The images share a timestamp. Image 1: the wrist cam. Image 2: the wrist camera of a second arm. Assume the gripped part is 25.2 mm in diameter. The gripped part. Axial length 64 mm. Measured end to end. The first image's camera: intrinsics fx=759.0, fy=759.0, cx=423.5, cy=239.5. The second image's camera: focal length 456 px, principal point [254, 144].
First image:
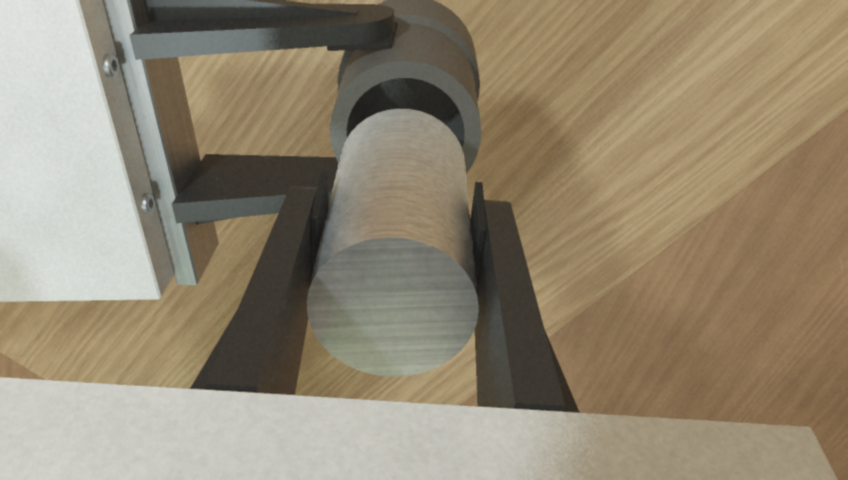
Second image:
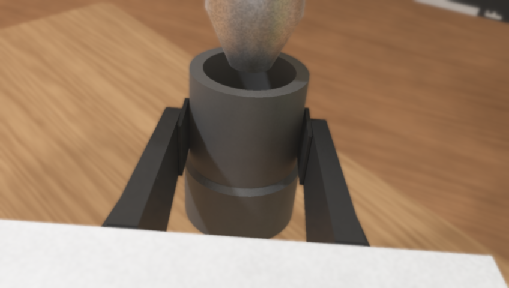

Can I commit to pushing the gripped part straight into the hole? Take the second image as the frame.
Yes. It's lined up and straight, so push it straight in.
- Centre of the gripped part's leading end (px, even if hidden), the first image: [404, 137]
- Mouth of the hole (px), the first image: [405, 134]
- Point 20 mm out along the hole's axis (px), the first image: [402, 174]
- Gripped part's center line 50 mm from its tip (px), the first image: [396, 261]
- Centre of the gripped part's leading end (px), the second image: [250, 63]
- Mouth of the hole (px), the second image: [249, 68]
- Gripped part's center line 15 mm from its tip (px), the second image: [254, 9]
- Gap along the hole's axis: 1.6 mm
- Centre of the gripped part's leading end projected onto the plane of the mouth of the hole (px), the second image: [249, 68]
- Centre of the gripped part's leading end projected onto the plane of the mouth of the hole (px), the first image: [404, 134]
